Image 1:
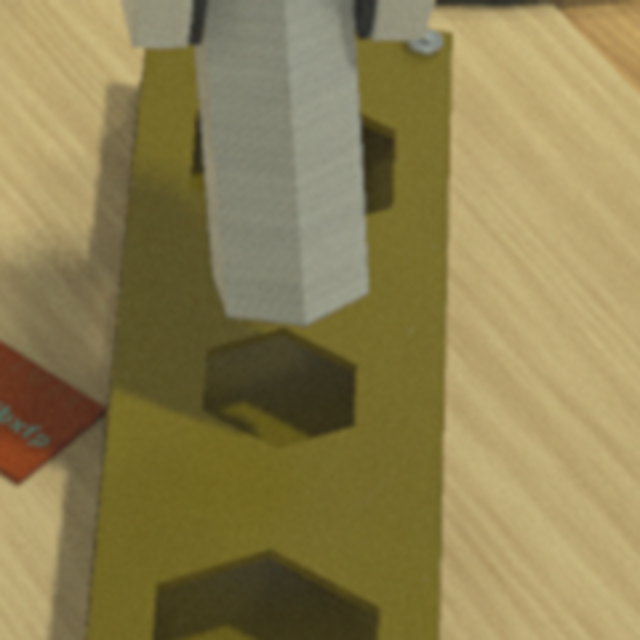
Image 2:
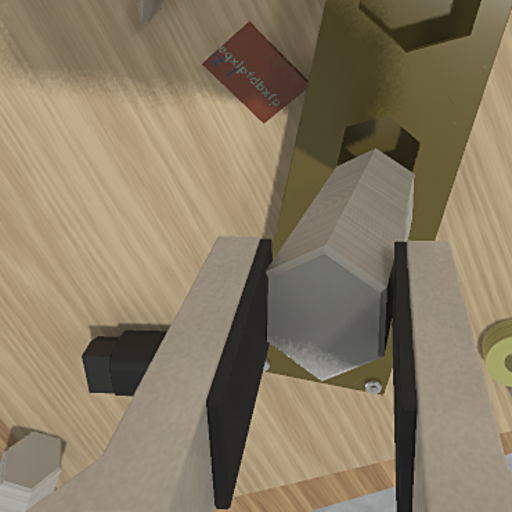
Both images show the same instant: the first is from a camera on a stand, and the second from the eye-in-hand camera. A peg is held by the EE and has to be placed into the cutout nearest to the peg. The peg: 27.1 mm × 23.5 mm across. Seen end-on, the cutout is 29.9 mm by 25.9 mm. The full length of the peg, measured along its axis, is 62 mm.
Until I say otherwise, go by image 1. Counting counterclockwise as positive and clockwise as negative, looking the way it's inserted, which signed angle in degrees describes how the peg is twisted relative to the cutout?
12°
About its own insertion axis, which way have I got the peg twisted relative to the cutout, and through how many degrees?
Counterclockwise, through 12 degrees.
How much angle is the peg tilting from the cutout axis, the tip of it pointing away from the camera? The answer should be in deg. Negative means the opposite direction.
-11
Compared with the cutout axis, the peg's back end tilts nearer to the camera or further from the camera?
further
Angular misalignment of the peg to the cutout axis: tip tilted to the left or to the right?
right
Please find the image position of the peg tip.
(290, 288)
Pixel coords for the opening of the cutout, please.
(280, 387)
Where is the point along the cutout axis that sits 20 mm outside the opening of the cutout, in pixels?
(294, 300)
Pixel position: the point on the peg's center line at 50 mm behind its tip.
(272, 16)
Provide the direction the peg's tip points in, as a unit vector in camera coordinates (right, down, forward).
[0.13, 0.78, 0.61]
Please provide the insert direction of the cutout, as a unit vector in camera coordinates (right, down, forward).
[-0.03, 0.64, 0.77]
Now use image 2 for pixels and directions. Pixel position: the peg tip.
(374, 191)
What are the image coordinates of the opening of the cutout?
(378, 154)
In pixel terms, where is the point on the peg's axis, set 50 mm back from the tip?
(337, 281)
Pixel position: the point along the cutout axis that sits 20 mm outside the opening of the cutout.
(377, 189)
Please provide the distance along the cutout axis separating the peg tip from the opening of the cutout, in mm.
22.1 mm
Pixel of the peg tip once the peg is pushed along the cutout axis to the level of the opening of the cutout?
(376, 152)
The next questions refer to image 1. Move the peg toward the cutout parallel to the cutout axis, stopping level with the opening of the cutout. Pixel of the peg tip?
(274, 384)
